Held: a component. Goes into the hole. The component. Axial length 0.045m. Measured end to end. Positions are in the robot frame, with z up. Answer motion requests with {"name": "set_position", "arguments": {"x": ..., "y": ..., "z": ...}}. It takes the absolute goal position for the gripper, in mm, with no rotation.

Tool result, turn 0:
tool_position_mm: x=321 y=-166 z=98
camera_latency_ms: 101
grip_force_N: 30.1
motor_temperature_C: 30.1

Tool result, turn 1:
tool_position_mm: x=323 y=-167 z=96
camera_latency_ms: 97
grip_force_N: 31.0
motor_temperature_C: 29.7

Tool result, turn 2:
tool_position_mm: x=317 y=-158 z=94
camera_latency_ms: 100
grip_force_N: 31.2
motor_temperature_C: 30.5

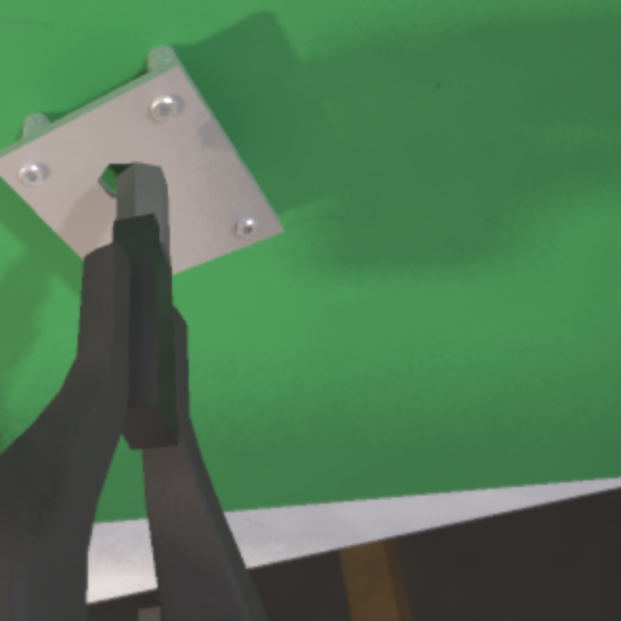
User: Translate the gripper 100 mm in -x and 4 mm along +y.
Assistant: {"name": "set_position", "arguments": {"x": 217, "y": -154, "z": 94}}
